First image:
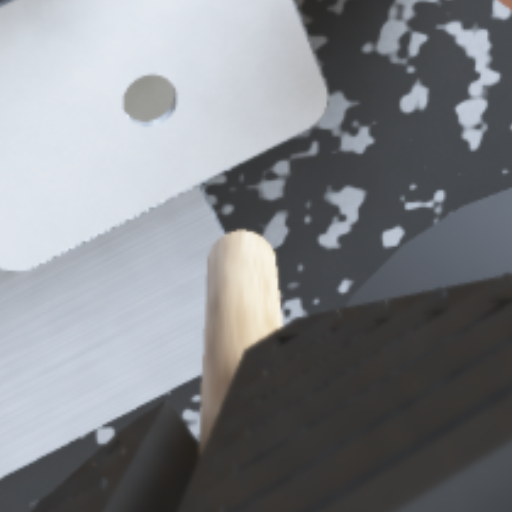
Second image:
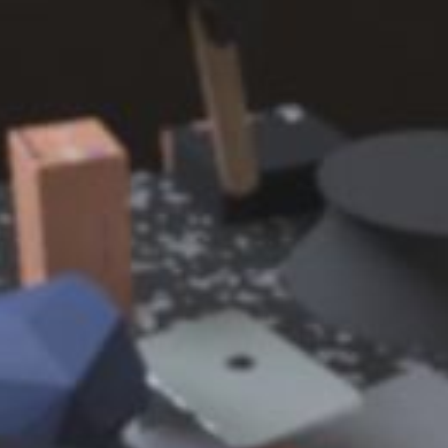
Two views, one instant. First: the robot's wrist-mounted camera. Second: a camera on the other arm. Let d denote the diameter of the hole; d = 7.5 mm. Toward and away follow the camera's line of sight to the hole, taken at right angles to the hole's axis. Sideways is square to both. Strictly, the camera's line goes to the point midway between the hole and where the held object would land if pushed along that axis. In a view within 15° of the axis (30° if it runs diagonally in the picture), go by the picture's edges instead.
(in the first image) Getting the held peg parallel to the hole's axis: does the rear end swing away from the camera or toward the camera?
away
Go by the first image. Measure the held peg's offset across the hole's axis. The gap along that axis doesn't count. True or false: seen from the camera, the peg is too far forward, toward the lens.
True
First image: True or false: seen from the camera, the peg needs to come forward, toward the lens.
False
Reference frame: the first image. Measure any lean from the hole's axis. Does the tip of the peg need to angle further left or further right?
Further left
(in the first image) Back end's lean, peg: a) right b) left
b
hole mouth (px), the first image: [150, 100]
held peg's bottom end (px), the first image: [241, 263]
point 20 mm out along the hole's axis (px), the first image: [187, 163]
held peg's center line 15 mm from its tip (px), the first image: [242, 311]
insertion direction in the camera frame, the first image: [-0.28, -0.49, 0.82]
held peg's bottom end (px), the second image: [240, 182]
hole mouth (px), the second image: [240, 362]
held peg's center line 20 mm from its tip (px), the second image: [227, 109]
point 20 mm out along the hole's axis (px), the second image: [240, 287]
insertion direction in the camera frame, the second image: [0.00, 0.85, 0.52]
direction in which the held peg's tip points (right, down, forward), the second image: [0.13, 0.64, 0.76]
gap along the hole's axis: 46 mm
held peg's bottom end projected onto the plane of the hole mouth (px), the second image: [239, 364]
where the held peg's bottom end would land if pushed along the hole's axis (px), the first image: [144, 98]
